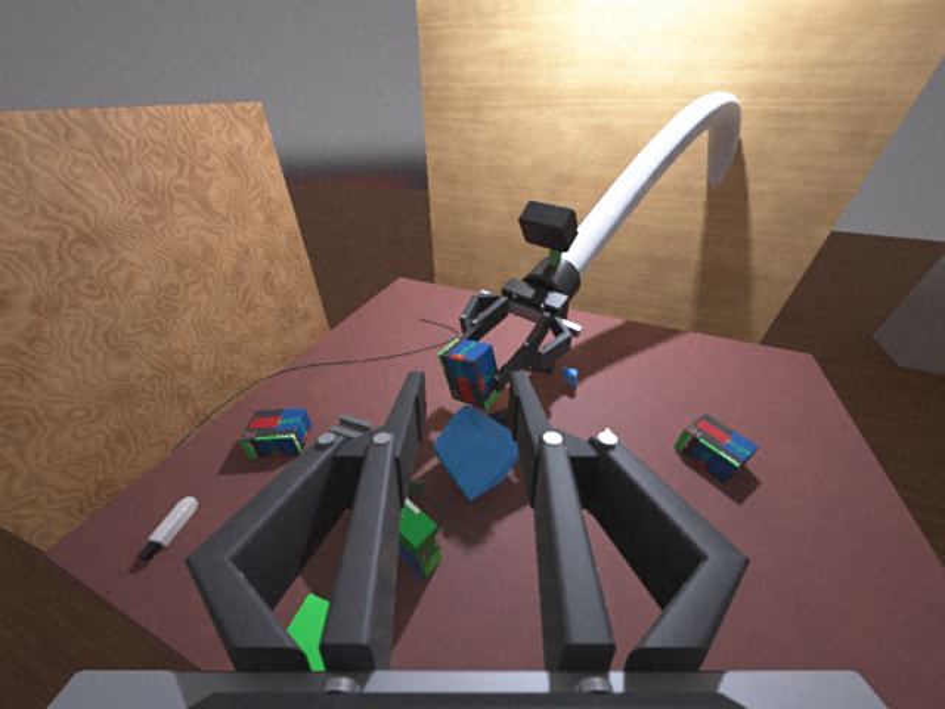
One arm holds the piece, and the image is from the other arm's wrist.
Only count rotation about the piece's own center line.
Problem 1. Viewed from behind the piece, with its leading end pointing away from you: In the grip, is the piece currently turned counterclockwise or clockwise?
Clockwise

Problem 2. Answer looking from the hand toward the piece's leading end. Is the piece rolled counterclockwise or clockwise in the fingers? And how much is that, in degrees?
Clockwise, 16°

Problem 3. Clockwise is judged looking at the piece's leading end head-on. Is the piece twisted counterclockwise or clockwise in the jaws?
Counterclockwise

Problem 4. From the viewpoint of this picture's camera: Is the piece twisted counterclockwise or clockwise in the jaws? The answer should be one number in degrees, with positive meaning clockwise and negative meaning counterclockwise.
-16
